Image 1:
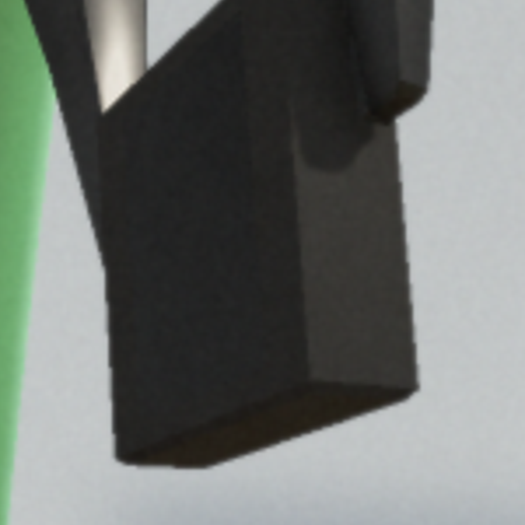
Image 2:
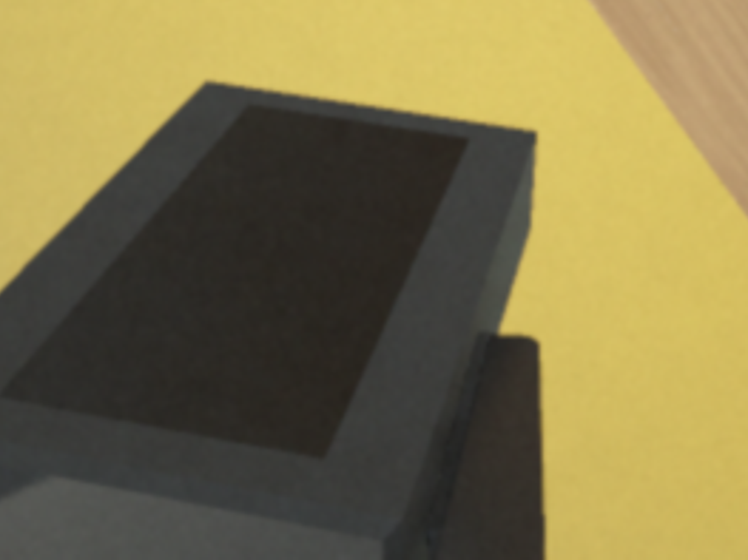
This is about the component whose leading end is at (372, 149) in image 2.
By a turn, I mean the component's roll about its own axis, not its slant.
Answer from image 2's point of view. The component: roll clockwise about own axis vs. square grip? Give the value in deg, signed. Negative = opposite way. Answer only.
+5
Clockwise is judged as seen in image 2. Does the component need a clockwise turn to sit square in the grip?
No
